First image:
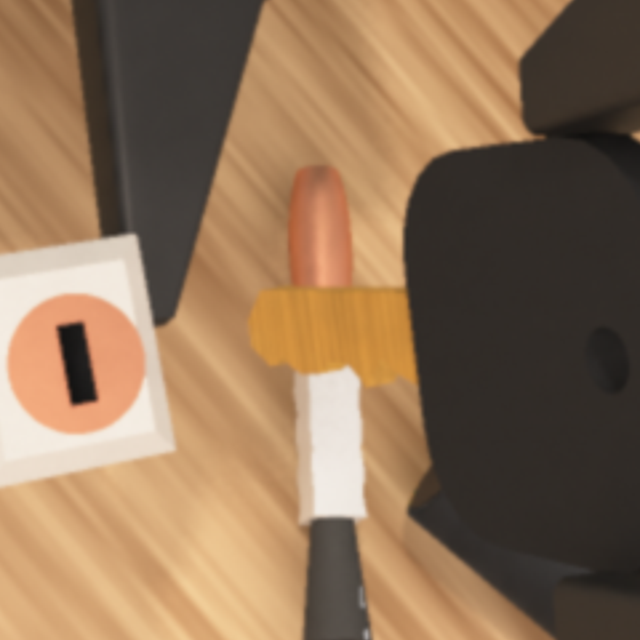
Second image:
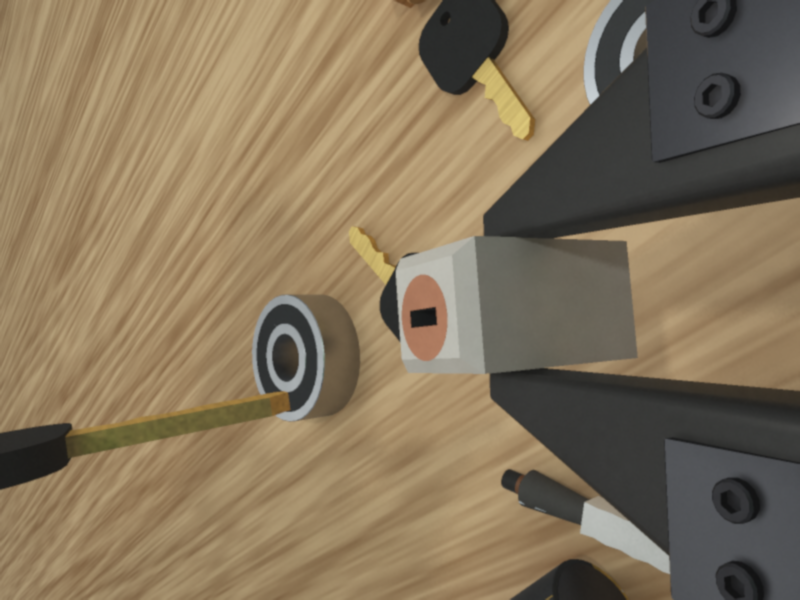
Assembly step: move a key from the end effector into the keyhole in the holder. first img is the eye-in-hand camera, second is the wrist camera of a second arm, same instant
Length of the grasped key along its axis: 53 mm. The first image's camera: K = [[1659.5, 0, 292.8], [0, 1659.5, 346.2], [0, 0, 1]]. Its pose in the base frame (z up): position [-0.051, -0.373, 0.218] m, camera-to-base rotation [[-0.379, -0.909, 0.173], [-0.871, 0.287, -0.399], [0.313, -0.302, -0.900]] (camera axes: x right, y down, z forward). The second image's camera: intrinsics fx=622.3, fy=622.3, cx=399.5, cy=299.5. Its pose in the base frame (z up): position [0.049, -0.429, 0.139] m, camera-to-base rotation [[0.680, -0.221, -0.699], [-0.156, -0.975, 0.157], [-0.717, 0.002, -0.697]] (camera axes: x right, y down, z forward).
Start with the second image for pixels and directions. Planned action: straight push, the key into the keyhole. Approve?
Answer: Not yet. Tilt the key's back end 5 degrees toward the top of the picture and 6 degrees nearer to the camera, pivoting on its leading end. Move the key 10.4 mm toward the top of the picture. Then push it straight in.
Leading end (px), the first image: x=262, y=331
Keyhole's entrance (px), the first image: x=77, y=363
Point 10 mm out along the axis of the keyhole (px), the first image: x=105, y=358
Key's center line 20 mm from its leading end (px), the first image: x=385, y=339
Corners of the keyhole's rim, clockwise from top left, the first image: x=55, y=325, x=83, y=320, x=98, y=401, x=70, y=406
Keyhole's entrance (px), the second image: x=423, y=317
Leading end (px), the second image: x=287, y=400
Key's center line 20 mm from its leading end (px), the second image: x=128, y=431
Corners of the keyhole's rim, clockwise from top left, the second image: x=410, y=310, x=436, y=306, x=437, y=325, x=411, y=328
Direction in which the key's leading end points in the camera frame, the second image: [0.91, -0.13, 0.40]
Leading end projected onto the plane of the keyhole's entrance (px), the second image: x=427, y=385
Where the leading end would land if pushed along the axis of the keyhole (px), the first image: x=180, y=346

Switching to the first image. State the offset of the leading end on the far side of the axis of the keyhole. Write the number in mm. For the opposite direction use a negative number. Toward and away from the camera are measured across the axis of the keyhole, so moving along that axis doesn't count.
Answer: 10.4

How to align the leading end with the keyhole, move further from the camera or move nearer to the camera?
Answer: Nearer
